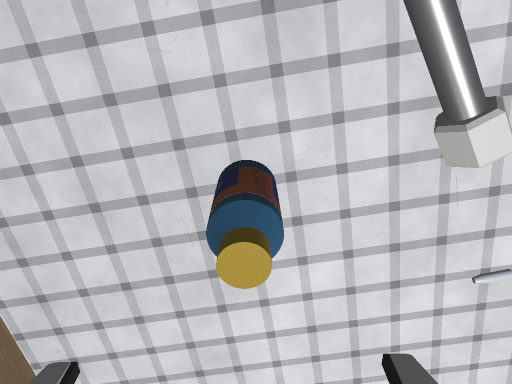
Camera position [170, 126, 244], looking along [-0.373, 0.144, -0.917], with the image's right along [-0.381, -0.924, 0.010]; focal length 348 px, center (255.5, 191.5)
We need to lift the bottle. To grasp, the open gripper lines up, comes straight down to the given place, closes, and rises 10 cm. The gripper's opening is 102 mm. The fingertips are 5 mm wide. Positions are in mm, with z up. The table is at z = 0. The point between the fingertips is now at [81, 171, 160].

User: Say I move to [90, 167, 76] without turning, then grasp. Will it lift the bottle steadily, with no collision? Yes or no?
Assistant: No

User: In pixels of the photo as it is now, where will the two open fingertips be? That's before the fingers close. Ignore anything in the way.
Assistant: [146, 222] and [332, 217]

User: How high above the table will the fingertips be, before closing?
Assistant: 76 mm
